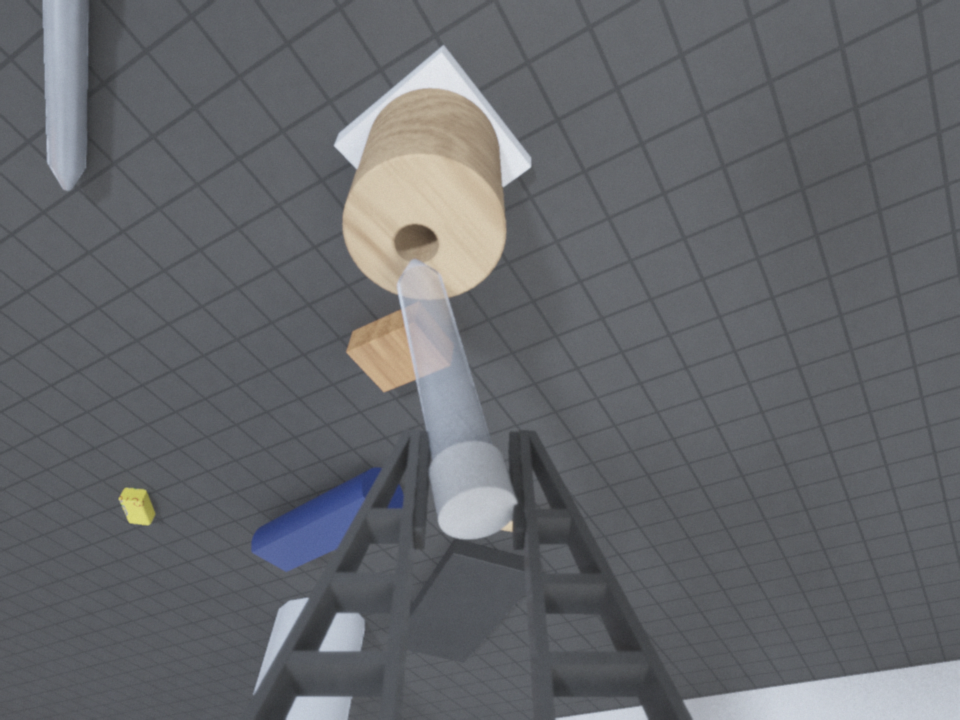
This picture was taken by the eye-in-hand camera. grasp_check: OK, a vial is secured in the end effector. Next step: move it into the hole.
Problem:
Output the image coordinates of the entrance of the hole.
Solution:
[416, 245]
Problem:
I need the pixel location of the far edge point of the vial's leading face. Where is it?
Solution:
[414, 268]
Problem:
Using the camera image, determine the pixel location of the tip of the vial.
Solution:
[414, 263]
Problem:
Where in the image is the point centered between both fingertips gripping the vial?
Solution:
[469, 440]
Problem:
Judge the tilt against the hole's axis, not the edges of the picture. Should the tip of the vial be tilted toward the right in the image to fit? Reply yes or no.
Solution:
yes
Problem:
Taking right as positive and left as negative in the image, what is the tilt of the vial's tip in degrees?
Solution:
-11°
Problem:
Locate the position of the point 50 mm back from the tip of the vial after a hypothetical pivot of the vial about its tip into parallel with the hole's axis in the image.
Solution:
[400, 373]
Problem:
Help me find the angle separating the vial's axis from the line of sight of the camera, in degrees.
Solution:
32°
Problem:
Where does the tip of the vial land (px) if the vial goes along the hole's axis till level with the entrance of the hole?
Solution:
[417, 245]
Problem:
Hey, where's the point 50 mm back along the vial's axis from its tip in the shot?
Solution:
[442, 372]
